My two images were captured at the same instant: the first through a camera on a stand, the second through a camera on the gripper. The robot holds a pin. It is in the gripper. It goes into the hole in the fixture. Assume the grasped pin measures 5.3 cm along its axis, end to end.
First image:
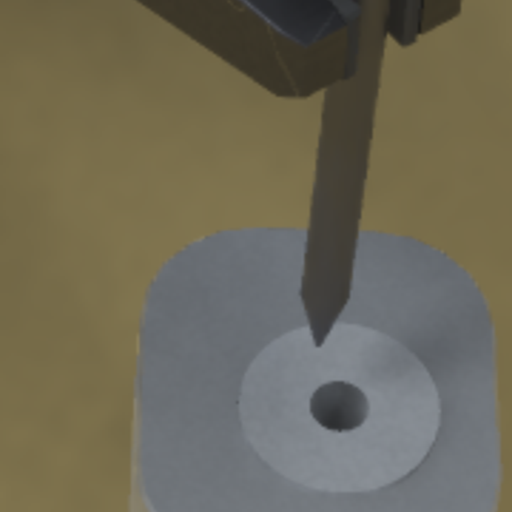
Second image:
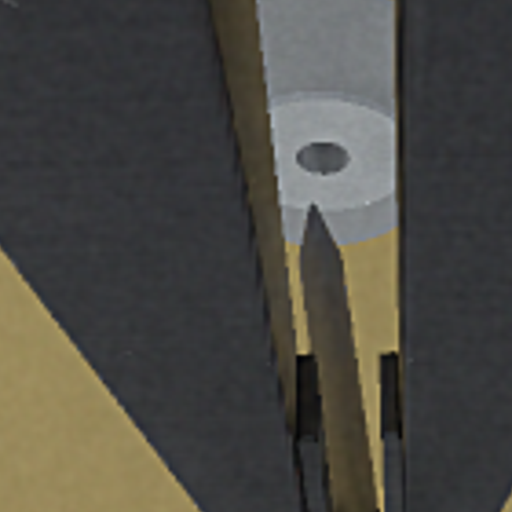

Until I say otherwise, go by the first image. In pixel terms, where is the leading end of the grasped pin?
(318, 344)
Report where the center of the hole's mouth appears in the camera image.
(339, 406)
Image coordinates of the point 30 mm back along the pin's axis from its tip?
(351, 91)
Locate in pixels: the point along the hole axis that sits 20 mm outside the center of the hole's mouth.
(362, 281)
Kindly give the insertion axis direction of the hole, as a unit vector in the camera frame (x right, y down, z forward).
[0.01, 0.48, 0.88]
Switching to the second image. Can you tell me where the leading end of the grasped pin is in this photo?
(312, 205)
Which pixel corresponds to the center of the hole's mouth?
(323, 158)
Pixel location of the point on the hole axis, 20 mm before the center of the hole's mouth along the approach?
(327, 336)
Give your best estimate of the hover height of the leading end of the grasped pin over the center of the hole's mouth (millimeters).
7.3 mm
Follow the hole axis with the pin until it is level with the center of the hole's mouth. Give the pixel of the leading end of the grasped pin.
(311, 140)
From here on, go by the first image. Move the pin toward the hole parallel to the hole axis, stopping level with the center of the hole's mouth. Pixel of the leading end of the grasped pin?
(310, 388)
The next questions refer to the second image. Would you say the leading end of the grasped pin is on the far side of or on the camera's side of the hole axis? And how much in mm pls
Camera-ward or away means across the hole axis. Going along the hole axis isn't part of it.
camera's side, 3.0 mm
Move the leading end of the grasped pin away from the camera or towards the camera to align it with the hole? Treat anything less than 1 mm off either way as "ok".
away
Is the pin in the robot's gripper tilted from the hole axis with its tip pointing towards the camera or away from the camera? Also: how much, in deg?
away, 8.4°
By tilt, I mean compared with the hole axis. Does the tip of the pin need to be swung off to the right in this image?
Yes.
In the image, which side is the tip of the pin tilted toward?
Left
